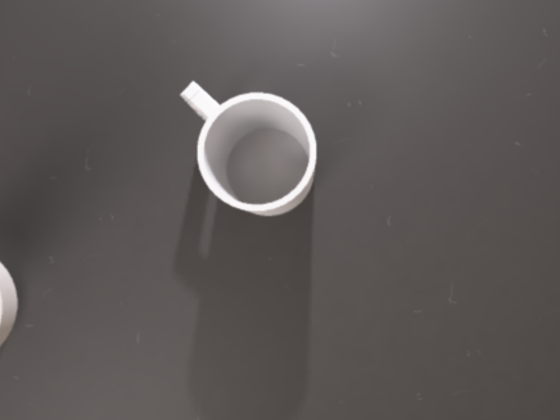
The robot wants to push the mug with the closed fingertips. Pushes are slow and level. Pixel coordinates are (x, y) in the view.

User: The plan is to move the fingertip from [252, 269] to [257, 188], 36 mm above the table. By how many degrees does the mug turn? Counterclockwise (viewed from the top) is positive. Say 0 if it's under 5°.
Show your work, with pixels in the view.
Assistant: In the view, it goes mostly up.
The center of mass is at [257, 157].
The push's line passes through the center of mass.
Pushing up, through the center of mass, slides it with almost no turn.
Answer: 0
